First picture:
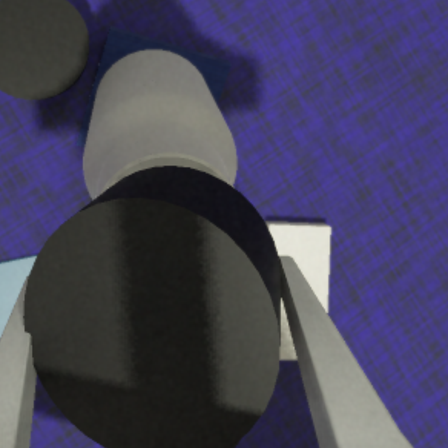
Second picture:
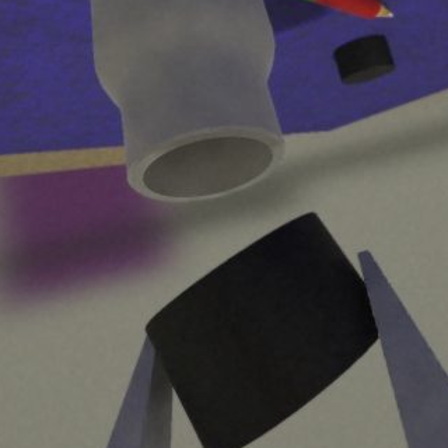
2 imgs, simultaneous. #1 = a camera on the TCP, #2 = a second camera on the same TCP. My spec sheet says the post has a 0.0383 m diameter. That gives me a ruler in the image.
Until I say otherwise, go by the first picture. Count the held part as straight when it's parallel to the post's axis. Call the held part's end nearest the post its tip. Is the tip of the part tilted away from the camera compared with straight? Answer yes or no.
yes
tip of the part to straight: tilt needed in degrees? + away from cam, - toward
-15°
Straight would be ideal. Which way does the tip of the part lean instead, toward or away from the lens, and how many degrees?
Away from the lens, 15°
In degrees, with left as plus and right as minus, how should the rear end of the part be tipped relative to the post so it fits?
-15°
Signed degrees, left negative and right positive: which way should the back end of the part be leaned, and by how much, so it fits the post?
+15°
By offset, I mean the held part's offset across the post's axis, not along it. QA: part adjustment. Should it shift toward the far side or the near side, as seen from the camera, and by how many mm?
Far side, 3 mm
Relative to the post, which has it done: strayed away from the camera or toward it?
toward
